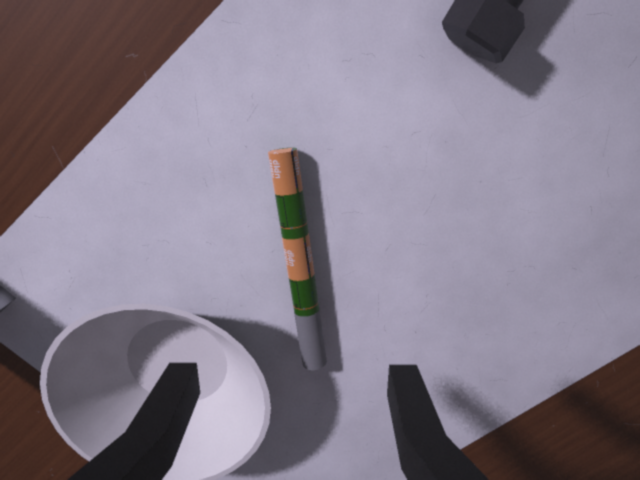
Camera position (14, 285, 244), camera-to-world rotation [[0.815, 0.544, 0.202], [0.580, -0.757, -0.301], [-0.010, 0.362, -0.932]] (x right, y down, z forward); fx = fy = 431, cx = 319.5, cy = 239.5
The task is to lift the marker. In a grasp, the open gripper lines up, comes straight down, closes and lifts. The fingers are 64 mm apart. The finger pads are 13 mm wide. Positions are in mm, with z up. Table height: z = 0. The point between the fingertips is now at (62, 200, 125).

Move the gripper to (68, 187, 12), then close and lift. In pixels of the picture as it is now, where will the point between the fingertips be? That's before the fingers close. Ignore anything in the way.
(302, 272)

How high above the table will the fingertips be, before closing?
12 mm

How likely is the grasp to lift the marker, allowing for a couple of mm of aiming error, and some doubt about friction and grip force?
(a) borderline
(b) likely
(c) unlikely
a

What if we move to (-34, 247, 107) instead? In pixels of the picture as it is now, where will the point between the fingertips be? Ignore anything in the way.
(123, 83)

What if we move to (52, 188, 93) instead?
(263, 334)

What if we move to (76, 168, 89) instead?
(285, 387)

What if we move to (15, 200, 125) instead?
(171, 309)

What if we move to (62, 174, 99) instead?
(262, 377)

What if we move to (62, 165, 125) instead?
(240, 439)
